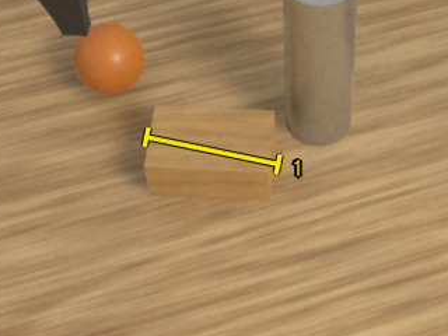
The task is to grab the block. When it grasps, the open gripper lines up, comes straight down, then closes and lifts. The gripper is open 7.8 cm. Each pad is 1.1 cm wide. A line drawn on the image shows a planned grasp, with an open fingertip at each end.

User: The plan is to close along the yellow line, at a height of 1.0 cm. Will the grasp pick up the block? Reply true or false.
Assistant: true
